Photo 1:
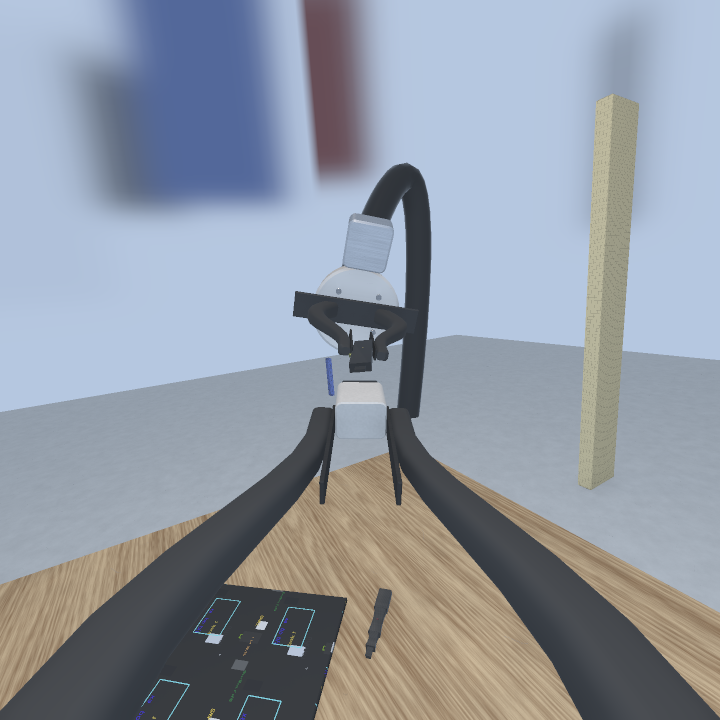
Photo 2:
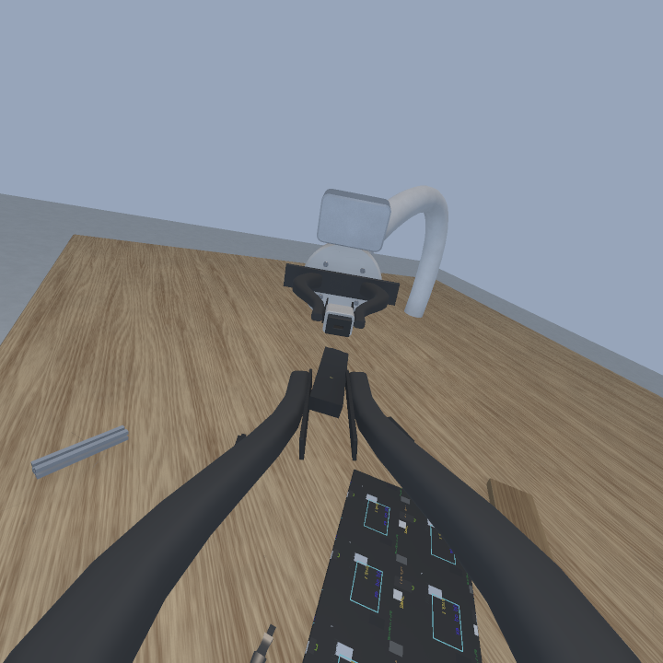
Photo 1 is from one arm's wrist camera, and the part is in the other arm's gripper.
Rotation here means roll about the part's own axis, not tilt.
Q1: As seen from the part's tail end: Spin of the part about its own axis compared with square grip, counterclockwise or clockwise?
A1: clockwise

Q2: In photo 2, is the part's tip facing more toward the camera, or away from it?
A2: away

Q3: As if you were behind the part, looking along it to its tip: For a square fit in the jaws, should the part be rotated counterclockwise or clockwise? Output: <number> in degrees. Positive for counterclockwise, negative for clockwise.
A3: 15
